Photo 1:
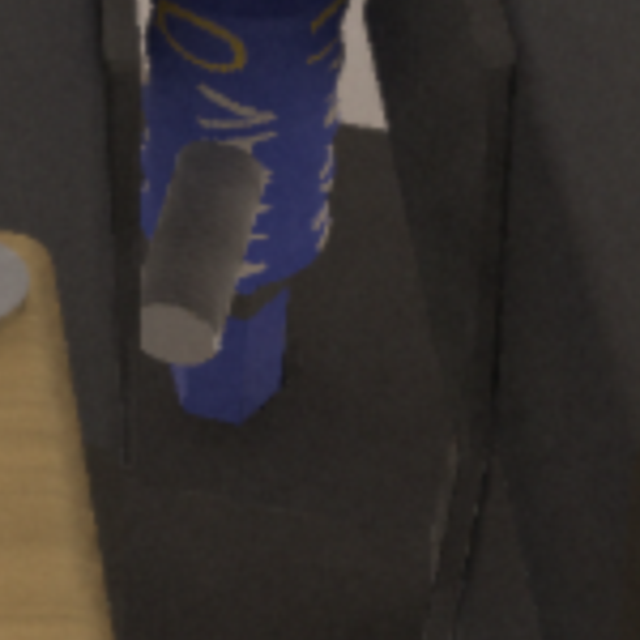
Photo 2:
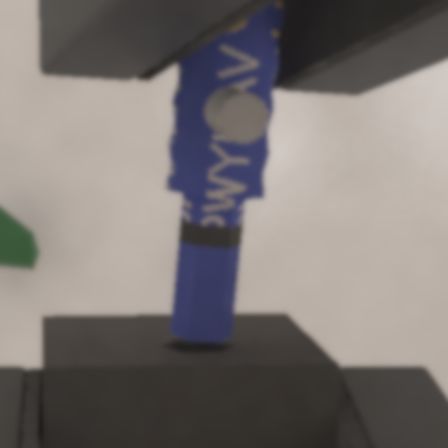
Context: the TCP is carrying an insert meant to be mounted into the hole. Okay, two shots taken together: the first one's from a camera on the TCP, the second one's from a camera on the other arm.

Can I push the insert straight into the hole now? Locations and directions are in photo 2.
No. Tilt the insert's tail end 5 deg to the left, pivoting on its tip. Move the insert 2.7 mm away from the viewer. Then guide it straight in.

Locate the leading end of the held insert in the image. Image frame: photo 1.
[223, 378]

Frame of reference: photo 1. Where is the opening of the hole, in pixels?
[237, 355]

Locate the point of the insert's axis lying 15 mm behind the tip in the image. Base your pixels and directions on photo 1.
[234, 197]

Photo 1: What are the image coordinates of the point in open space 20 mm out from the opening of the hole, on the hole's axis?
[224, 94]

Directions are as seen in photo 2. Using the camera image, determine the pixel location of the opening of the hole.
[198, 345]

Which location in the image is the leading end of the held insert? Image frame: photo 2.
[200, 335]

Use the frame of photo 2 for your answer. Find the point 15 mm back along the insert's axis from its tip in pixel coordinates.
[215, 180]

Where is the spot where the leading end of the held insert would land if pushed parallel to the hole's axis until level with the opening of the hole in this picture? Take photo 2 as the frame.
[200, 351]

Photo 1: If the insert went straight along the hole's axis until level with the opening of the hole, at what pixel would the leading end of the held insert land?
[224, 397]
